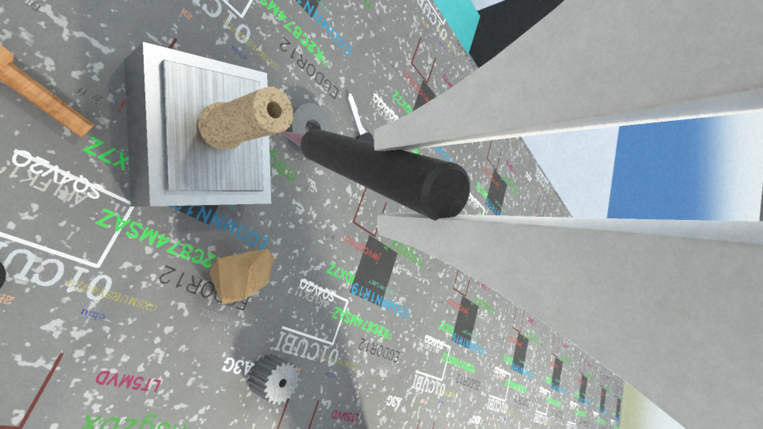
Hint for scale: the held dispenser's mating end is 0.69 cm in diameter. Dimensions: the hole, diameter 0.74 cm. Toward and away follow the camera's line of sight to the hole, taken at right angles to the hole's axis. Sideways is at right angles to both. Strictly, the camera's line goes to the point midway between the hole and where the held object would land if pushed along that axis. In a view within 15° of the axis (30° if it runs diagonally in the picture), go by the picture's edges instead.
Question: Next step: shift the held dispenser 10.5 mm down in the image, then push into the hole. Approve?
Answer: No. That move goes the wrong way. Tilt the held dispenser's tail end 7° up in the image and 23° away from the camera, pivoting on its tip. Move the held dispenser 10.5 mm up in the image. Then slide it straight in.
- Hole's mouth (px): [274, 109]
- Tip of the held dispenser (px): [283, 133]
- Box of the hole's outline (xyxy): [266, 101, 281, 118]
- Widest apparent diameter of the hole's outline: 18 px
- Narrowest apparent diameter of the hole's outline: 14 px
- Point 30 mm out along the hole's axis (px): [317, 96]
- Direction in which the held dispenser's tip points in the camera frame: [-0.46, -0.27, 0.85]

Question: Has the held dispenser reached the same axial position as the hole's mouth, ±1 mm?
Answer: Yes
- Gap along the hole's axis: 0.4 mm
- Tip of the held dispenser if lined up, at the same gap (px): [274, 109]
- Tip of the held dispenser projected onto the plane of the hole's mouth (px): [282, 133]
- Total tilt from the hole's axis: 24°
